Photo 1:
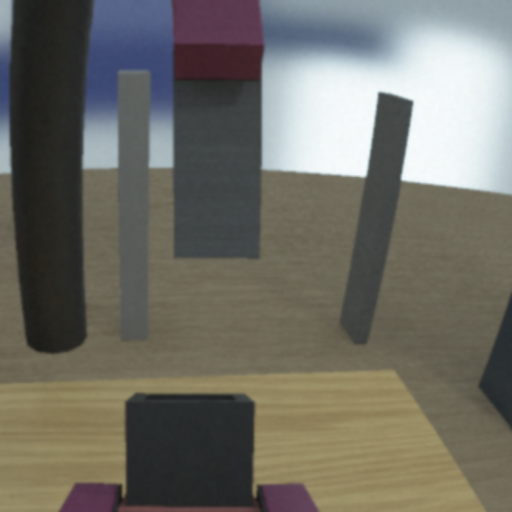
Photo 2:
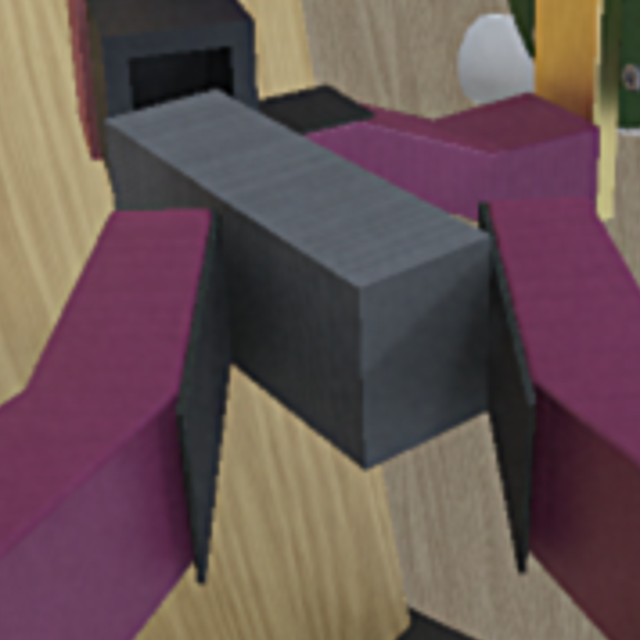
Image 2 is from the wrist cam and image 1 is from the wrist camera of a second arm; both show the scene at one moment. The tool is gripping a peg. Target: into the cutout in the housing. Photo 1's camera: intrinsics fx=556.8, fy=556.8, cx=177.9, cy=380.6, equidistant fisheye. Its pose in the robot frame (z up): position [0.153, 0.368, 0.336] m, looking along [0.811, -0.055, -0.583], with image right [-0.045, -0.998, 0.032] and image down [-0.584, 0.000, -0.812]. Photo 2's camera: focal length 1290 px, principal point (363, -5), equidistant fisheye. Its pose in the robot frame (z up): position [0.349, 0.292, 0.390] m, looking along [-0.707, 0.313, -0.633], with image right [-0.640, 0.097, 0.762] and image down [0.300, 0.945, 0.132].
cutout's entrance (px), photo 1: (190, 397)
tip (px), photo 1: (215, 252)
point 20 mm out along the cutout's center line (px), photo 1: (190, 302)
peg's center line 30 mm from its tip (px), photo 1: (216, 120)
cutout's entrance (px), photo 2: (184, 116)
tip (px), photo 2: (168, 181)
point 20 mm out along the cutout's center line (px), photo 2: (214, 175)
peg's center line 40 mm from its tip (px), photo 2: (393, 333)
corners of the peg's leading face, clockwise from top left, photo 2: (104, 119), (216, 89), (227, 237), (121, 271)
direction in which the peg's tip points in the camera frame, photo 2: [-0.60, -0.22, 0.77]
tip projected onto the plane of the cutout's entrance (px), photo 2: (128, 84)
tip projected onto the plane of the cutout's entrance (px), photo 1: (215, 394)
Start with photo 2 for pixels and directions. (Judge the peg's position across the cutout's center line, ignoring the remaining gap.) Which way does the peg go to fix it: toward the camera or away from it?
Away from the camera, 8 mm.
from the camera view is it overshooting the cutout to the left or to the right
to the left
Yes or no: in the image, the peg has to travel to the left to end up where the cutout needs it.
No
